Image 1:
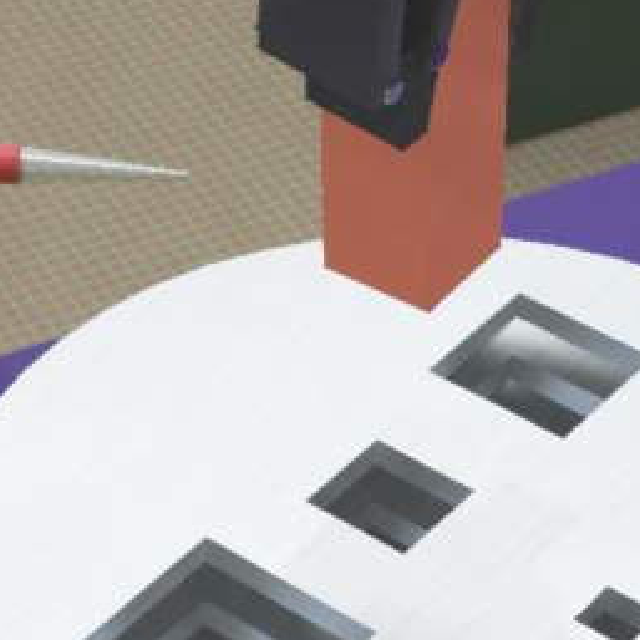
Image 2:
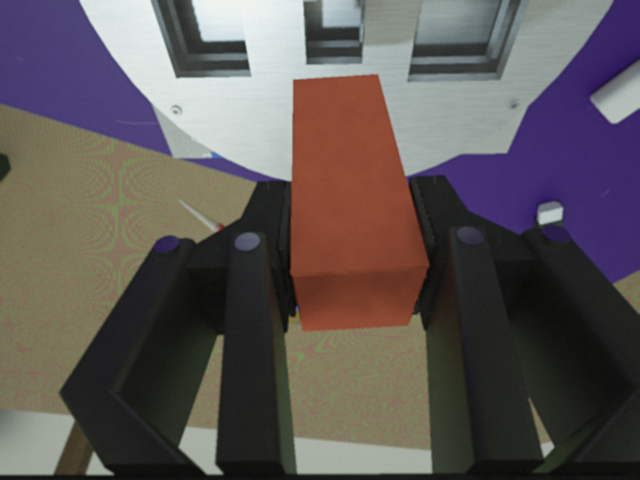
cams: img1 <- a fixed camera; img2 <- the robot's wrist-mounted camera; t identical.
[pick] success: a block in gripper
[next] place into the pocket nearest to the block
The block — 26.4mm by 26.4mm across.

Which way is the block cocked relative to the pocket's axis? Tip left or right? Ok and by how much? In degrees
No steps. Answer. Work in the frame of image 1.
3.2 degrees right

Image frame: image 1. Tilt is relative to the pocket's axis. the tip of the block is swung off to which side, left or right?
right

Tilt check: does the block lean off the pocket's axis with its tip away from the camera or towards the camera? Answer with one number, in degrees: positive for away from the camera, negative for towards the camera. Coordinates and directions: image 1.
+0.9

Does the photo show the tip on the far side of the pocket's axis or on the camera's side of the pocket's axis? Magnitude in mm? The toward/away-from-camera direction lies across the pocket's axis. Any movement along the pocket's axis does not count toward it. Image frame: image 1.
0.6 mm to the far side

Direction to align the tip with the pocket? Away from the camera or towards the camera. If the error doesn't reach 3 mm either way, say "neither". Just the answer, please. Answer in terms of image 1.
neither

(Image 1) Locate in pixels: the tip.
[412, 259]

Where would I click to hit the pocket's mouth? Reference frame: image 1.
[390, 495]

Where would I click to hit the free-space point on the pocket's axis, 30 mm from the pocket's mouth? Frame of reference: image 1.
[398, 392]

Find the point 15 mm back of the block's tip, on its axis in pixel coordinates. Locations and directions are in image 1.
[412, 201]

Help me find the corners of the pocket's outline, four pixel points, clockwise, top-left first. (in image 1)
[304, 501], [377, 438], [476, 490], [404, 555]

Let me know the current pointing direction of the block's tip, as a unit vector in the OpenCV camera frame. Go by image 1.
[0.04, 0.74, 0.67]

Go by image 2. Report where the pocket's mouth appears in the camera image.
[334, 34]

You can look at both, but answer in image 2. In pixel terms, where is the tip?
[335, 113]

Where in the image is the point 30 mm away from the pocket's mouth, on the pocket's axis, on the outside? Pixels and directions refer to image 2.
[335, 65]

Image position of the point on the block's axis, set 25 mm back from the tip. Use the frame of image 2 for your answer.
[341, 162]

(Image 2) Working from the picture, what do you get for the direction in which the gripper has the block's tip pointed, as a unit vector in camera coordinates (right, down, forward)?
[-0.04, -0.79, 0.61]

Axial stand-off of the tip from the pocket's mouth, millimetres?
65.7 mm

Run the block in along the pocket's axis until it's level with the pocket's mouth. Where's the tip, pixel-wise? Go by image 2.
[332, 33]

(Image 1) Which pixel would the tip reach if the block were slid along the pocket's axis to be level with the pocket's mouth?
[393, 494]
